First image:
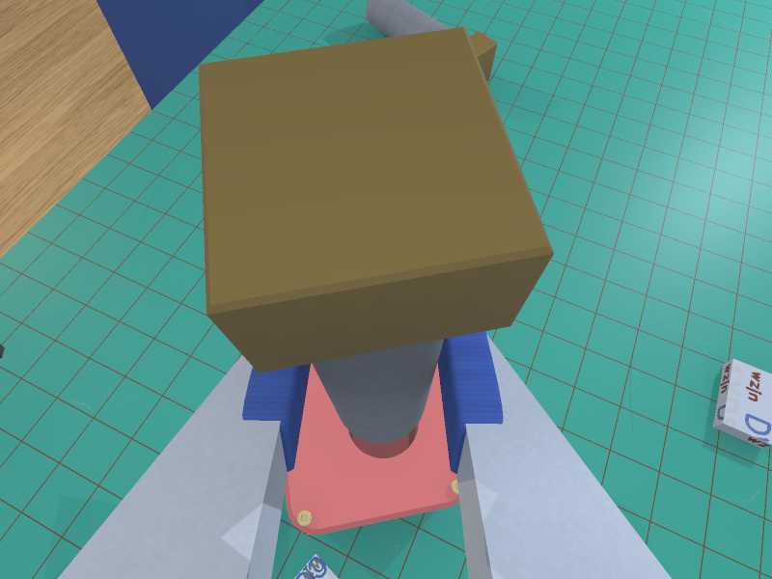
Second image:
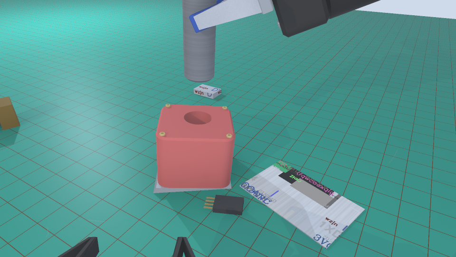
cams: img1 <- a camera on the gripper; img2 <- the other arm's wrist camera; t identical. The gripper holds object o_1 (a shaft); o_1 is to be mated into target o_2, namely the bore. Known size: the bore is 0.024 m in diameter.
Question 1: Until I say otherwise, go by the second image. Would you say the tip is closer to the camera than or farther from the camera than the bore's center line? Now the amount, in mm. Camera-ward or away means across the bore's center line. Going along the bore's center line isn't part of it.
1 mm closer

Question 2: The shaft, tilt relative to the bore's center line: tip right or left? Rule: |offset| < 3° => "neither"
neither

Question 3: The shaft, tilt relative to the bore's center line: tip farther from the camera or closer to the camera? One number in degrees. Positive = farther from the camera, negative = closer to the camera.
2
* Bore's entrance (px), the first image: [383, 420]
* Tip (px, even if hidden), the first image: [380, 398]
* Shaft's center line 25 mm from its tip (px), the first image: [378, 371]
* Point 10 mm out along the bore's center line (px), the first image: [383, 415]
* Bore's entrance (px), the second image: [197, 117]
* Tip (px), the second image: [199, 77]
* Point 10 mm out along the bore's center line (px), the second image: [198, 107]
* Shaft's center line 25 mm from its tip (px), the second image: [199, 46]
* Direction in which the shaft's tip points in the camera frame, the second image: [-0.06, 0.84, 0.54]
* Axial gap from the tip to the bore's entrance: 37 mm
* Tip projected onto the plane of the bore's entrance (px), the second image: [197, 118]
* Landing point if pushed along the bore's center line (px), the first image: [378, 420]
